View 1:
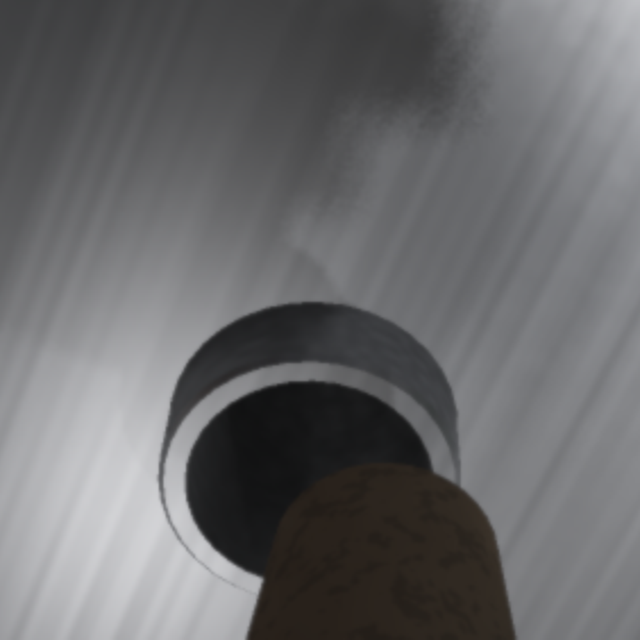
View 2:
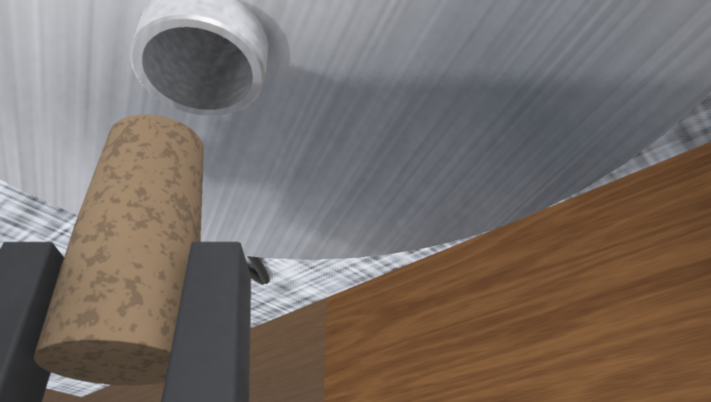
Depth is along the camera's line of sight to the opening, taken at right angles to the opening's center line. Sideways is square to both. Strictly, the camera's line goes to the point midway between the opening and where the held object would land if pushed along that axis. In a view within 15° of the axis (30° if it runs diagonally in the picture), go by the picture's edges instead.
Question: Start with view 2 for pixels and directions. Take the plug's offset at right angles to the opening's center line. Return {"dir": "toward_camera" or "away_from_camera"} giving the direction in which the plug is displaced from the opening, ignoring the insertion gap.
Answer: {"dir": "away_from_camera"}
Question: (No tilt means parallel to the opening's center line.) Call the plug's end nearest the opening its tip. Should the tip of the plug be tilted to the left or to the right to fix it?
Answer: The tip should be tilted to the right.
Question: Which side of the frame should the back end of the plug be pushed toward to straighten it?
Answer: Left
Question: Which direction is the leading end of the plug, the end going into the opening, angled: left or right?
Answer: left
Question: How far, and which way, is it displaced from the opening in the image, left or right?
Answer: 3.1 mm left
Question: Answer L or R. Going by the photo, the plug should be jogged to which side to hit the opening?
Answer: R
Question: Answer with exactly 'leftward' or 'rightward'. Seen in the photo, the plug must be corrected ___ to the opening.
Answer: rightward
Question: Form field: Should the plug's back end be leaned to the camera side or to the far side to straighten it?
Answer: The back end should be leaned 2° to the camera side.
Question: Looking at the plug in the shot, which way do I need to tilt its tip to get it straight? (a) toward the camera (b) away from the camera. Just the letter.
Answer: b
